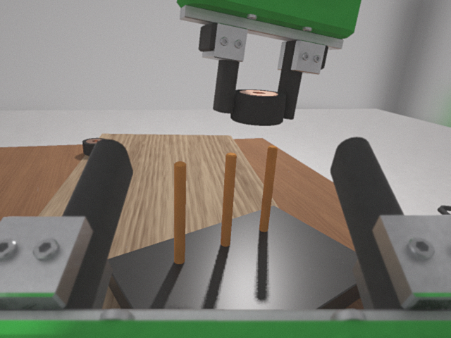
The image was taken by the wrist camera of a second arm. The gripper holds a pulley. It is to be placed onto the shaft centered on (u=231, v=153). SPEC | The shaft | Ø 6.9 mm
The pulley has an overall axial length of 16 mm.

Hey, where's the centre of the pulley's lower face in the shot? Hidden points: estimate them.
(256, 120)
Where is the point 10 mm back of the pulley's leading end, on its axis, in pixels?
(257, 103)
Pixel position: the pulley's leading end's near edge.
(256, 126)
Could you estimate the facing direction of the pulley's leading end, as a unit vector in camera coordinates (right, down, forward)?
[-0.06, 0.93, 0.35]
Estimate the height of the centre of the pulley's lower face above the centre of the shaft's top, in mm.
20.8
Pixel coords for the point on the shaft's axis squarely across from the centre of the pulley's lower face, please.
(233, 120)
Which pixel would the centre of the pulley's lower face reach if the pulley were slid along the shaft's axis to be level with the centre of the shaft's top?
(253, 152)
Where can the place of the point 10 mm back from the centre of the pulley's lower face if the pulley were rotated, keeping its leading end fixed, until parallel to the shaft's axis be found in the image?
(257, 103)
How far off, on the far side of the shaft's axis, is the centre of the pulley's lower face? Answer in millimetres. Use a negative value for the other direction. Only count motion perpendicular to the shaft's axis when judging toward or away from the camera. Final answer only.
6.0
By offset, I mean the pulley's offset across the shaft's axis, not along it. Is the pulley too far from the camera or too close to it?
Too far from the camera, by 6.0 mm.
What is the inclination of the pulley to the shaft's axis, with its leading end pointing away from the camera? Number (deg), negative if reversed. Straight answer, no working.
0
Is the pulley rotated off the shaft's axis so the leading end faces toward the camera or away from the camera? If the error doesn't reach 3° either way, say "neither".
neither
